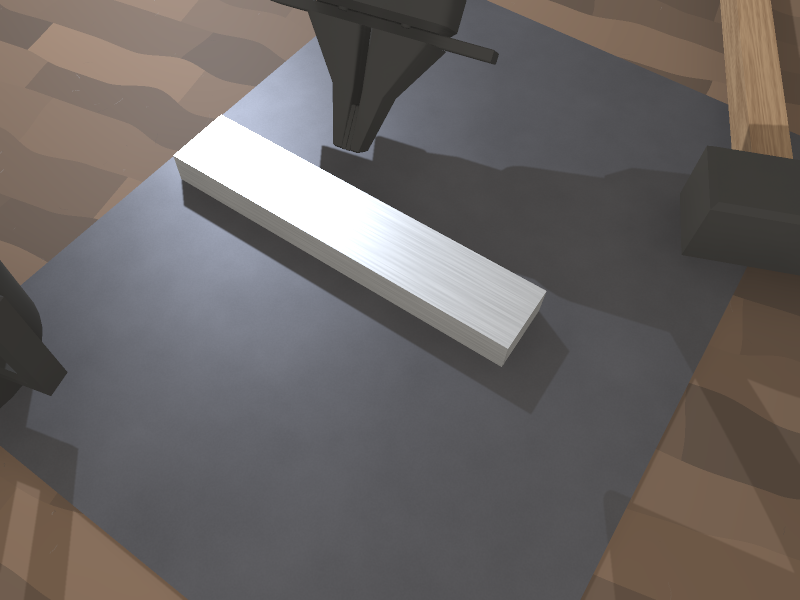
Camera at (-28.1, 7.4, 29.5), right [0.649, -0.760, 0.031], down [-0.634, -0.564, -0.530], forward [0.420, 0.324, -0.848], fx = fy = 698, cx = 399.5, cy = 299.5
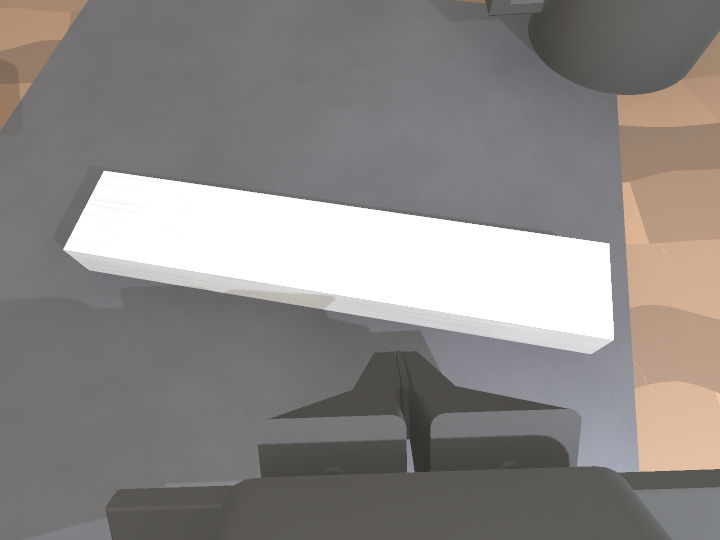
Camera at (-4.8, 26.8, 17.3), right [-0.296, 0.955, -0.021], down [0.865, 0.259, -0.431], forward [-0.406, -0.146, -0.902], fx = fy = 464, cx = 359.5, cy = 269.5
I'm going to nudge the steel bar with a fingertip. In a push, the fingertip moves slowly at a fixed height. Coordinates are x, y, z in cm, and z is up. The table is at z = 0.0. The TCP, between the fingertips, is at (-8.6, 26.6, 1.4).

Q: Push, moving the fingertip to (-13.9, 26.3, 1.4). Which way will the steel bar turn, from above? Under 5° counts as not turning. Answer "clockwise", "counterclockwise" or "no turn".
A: counterclockwise

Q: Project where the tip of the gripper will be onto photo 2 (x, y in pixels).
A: (425, 240)

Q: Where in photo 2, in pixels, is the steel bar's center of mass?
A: (334, 257)

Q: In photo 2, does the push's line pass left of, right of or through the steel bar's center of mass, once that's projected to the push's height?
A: Right of it
